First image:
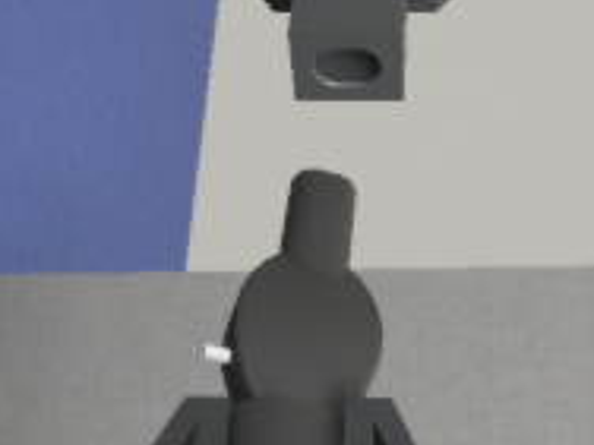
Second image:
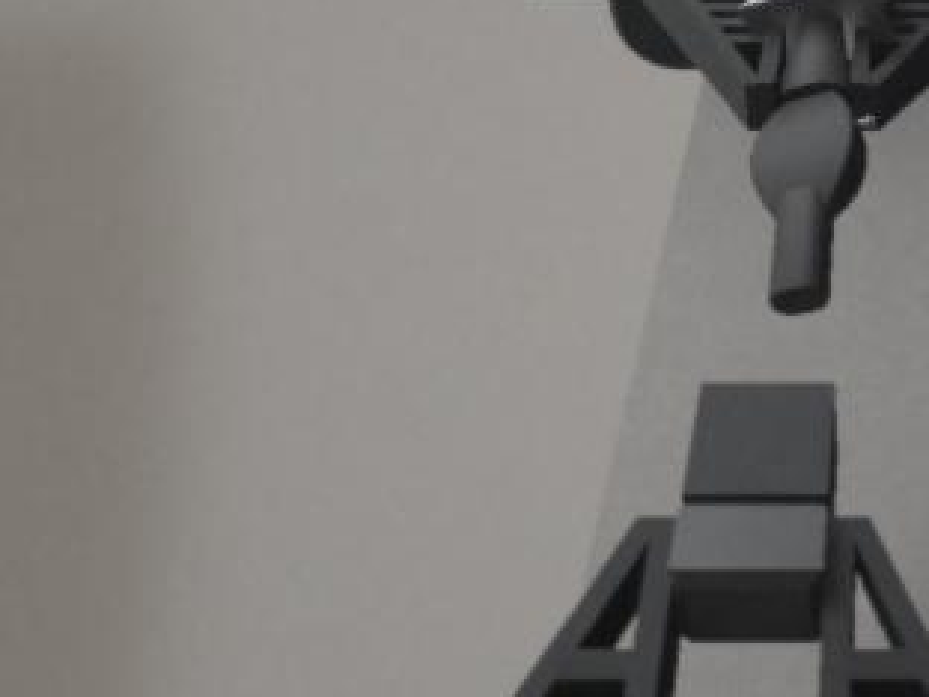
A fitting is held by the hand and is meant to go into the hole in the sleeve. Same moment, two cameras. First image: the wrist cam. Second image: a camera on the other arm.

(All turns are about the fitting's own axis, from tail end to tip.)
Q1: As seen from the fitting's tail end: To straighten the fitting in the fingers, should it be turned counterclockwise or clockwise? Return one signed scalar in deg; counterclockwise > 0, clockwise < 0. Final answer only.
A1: 19
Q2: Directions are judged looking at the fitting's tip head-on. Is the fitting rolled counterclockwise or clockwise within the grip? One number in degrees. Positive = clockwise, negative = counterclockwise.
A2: -19
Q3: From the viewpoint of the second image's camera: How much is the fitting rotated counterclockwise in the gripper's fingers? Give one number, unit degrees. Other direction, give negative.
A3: 19
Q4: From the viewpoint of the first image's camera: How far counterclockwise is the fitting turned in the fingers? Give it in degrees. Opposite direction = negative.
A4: -19
